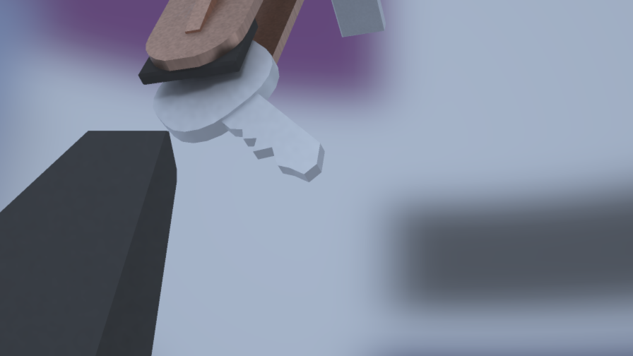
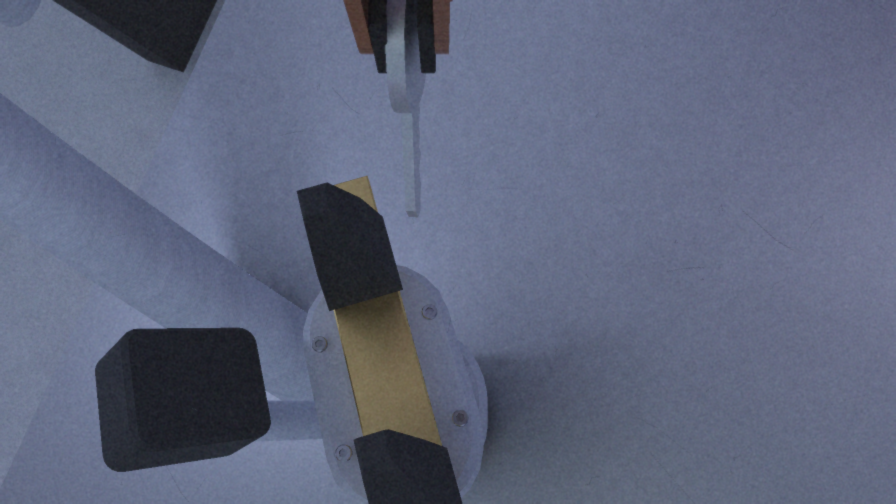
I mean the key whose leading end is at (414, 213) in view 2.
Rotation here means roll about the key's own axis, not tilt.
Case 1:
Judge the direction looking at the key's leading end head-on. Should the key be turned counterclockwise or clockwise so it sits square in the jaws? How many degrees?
clockwise, 7°
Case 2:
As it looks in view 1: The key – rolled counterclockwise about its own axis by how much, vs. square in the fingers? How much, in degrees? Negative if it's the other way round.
7
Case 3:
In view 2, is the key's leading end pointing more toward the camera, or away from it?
away
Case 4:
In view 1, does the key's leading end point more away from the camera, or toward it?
toward
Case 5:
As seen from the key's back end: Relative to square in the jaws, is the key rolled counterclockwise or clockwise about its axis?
clockwise
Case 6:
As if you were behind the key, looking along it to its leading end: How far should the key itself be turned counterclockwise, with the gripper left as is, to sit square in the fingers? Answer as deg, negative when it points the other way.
7
